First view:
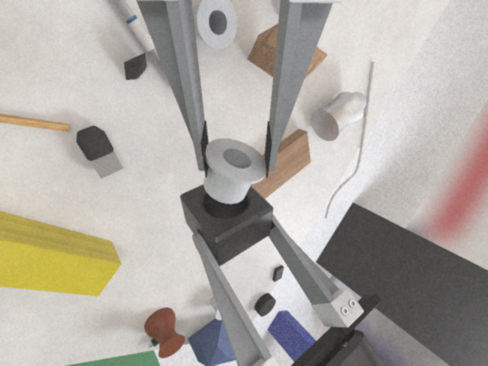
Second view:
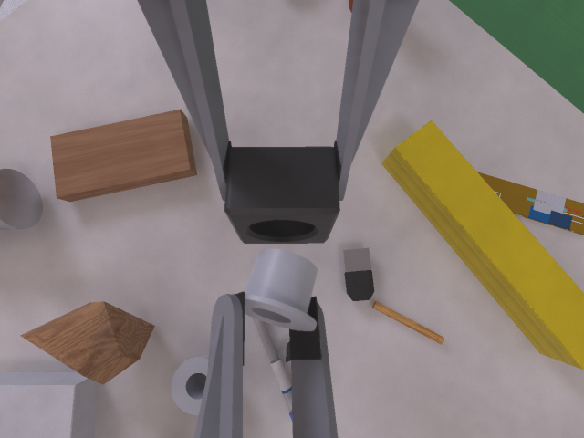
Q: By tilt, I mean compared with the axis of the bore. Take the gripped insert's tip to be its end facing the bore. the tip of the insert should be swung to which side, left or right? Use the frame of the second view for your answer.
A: left

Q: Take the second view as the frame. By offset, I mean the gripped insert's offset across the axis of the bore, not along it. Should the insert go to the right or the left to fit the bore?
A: It should go to the left.

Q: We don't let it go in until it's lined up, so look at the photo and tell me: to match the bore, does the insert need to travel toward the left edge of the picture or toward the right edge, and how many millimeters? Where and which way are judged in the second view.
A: Toward the left edge, 2.6 mm

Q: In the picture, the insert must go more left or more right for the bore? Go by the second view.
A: More left

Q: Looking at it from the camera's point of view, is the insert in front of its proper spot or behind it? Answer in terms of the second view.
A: front

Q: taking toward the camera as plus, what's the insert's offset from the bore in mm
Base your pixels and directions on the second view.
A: +4.5 mm

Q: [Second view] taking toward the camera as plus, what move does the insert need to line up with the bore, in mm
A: -4.5 mm

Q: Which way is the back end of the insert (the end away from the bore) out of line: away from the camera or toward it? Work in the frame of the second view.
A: Toward it

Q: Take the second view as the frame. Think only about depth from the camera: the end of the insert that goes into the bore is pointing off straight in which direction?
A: Away from the camera

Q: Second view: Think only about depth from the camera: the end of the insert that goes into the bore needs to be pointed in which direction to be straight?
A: Toward the camera
